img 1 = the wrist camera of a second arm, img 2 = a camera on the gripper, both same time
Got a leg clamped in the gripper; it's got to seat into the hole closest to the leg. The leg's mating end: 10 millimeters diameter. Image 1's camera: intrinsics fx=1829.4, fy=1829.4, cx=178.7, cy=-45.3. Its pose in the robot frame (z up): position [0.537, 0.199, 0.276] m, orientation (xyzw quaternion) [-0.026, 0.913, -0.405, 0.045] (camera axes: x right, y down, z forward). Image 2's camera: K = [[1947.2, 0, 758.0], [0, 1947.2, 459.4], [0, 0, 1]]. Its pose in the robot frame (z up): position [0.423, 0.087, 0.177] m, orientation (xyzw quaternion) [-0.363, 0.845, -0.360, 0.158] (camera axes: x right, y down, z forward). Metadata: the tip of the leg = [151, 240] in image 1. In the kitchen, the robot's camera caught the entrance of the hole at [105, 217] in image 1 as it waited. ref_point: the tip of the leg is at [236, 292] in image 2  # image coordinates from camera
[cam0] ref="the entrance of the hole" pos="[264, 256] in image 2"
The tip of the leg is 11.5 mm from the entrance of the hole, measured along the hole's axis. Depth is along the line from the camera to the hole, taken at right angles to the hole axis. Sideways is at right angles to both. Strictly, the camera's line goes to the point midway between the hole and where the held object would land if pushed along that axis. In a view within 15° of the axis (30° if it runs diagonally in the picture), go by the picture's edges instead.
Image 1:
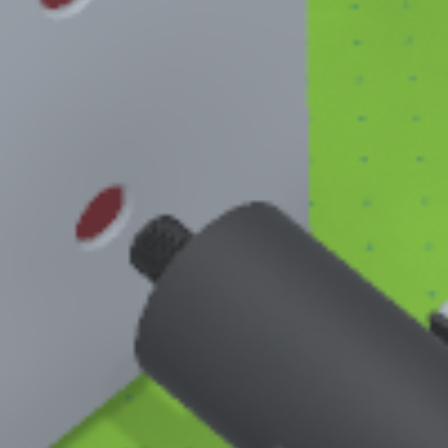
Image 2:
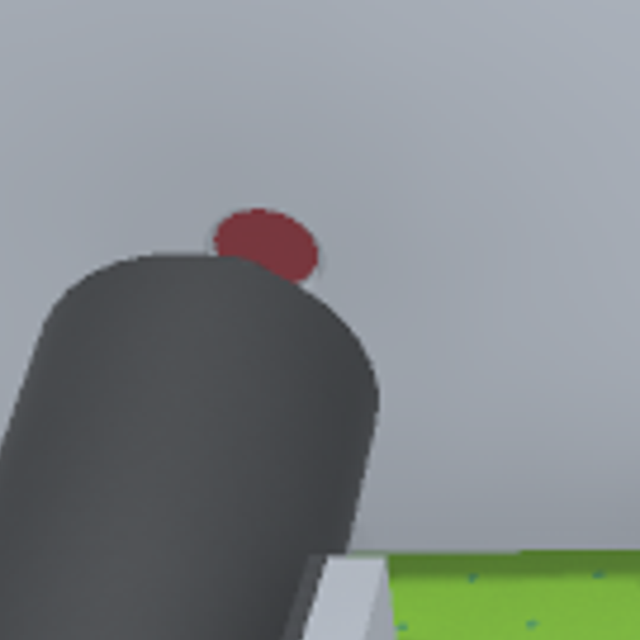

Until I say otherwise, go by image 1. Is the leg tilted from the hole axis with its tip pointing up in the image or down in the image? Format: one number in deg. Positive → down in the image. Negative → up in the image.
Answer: 0
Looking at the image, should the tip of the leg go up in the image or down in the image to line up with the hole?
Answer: Down
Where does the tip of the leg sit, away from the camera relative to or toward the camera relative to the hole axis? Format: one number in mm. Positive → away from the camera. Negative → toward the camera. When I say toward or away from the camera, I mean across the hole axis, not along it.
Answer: -4
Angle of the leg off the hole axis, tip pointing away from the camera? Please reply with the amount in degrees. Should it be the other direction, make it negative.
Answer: 0
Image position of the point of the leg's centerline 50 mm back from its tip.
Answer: [392, 439]
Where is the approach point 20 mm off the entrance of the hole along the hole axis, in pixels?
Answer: [190, 288]
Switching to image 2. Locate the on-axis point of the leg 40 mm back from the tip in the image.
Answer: [152, 590]
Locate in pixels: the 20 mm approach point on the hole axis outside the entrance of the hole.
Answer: [230, 381]
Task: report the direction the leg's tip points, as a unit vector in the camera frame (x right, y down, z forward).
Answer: [-0.01, -0.69, 0.72]
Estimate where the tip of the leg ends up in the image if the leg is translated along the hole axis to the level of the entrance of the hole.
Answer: [256, 223]
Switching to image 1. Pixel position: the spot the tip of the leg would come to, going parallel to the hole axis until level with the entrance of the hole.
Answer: [102, 199]
